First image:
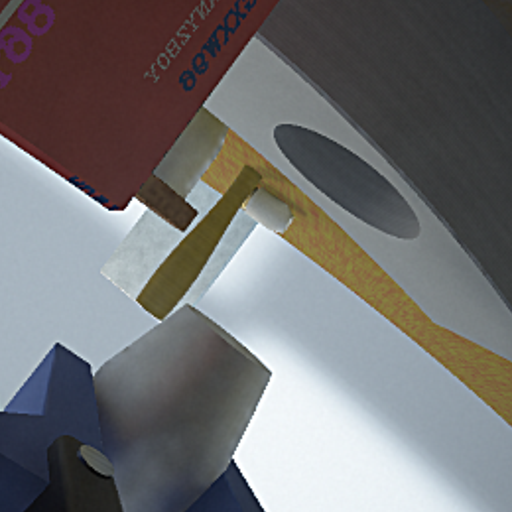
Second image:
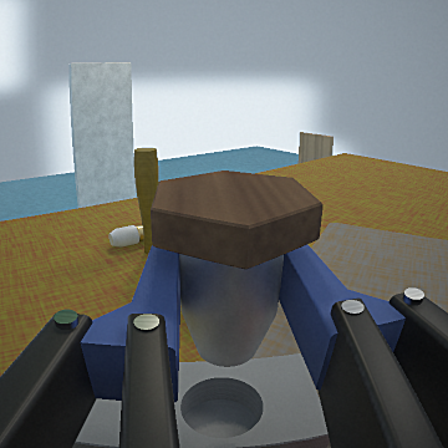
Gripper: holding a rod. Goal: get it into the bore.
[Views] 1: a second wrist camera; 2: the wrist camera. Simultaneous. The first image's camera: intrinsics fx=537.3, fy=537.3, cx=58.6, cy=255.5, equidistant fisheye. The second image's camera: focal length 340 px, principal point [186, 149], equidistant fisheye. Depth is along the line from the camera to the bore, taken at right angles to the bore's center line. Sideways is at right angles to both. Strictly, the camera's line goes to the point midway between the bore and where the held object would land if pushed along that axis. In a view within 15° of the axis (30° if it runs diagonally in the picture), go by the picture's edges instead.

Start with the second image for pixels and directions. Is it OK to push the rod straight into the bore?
Yes. It's lined up and straight, so push it straight in.

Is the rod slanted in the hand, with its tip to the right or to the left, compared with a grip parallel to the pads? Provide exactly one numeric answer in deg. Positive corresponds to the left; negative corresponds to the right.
0
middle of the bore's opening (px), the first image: [345, 183]
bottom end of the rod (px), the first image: [229, 338]
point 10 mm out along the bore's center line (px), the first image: [313, 230]
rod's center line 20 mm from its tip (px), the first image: [155, 427]
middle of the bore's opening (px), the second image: [222, 405]
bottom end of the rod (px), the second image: [226, 346]
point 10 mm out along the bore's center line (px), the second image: [223, 390]
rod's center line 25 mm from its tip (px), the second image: [230, 283]
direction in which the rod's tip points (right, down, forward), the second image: [0.02, 0.98, 0.18]
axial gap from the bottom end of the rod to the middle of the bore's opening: 32.9 mm
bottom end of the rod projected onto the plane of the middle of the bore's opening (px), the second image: [222, 405]
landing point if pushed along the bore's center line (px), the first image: [344, 182]
